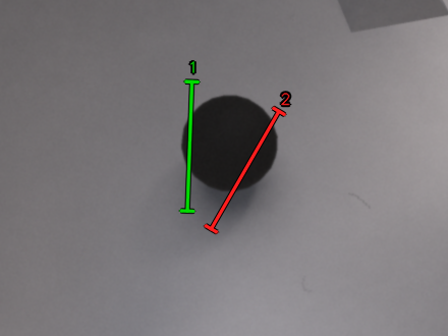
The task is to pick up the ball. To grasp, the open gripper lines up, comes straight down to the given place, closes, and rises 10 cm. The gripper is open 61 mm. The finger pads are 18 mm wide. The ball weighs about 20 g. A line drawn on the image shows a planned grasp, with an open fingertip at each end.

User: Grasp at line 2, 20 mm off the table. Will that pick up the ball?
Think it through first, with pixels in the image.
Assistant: Open fingertips: (211, 228) and (278, 111)
Way in: clear.
The fingers overlap it by 19 mm from their tips.
Width at the pads: 38 mm
Once gripped, the pads press on it about 10° from head-on.
Weight: about 20 g
Center of mass: (229, 143), 11 mm horizontally from the middle of where it's gripped
The pads can hold that.
Answer: Yes
